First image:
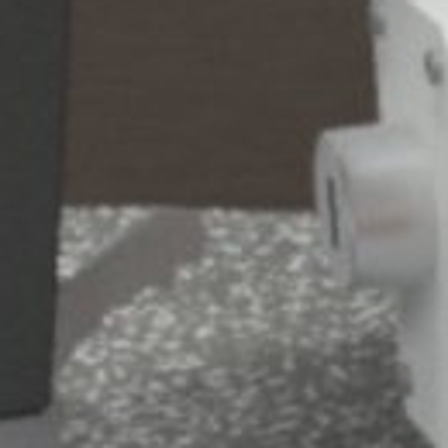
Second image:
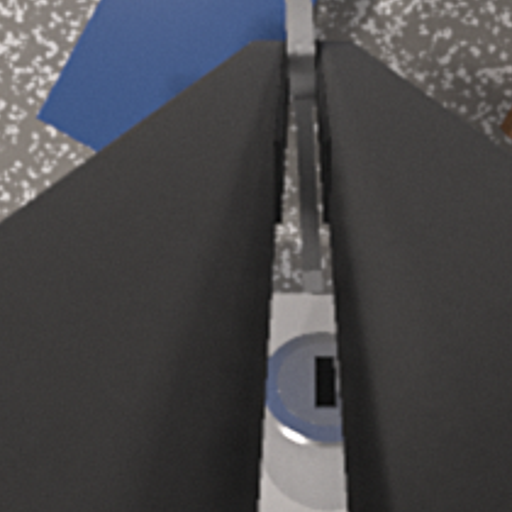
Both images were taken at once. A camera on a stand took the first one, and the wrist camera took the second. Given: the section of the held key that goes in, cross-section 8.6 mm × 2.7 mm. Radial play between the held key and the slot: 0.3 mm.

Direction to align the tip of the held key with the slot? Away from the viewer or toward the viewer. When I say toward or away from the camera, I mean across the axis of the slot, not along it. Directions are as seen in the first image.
away
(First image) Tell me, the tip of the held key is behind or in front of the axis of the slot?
in front
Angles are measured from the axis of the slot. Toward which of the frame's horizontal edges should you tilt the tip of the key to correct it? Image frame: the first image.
Toward the bottom edge
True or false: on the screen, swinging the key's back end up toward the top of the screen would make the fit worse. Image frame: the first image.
False
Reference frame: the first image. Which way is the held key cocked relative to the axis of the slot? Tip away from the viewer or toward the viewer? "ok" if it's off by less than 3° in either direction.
toward
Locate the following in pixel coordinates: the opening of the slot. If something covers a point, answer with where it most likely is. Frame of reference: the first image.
[333, 213]
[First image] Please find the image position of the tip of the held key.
[200, 220]
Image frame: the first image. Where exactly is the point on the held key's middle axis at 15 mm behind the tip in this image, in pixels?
[104, 296]
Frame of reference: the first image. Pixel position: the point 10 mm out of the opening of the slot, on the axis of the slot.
[253, 224]
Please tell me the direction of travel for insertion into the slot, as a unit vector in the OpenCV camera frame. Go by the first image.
[0.98, -0.15, 0.11]
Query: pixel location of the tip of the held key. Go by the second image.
[313, 290]
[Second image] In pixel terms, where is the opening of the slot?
[325, 381]
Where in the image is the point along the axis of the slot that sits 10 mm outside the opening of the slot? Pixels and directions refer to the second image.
[326, 323]
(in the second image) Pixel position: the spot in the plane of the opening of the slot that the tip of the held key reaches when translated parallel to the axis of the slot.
[313, 391]
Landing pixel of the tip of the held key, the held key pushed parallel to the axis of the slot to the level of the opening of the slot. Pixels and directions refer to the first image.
[335, 201]
